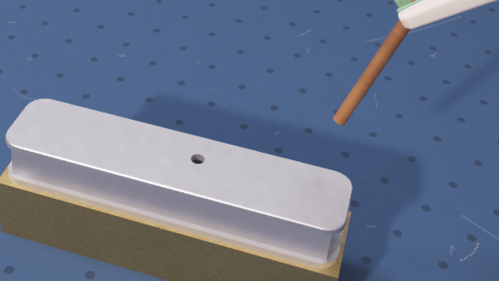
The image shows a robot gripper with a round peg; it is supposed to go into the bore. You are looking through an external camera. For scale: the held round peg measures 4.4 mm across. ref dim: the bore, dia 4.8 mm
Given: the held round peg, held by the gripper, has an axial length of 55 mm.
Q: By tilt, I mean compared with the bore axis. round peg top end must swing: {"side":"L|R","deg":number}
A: {"side":"L","deg":20.3}
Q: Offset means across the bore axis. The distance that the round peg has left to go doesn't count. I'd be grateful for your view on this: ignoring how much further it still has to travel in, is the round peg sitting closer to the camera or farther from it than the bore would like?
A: farther
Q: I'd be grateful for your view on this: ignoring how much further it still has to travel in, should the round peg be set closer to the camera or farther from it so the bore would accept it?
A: closer
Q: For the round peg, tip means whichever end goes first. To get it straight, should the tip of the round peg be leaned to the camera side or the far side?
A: Lean it 7.7° to the far side.
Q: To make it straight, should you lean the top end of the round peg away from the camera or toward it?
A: toward
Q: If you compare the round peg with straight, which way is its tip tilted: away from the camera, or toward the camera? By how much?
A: Toward the camera, 7.7 degrees
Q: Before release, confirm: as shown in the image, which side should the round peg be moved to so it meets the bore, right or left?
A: Left
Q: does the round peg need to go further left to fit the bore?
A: yes
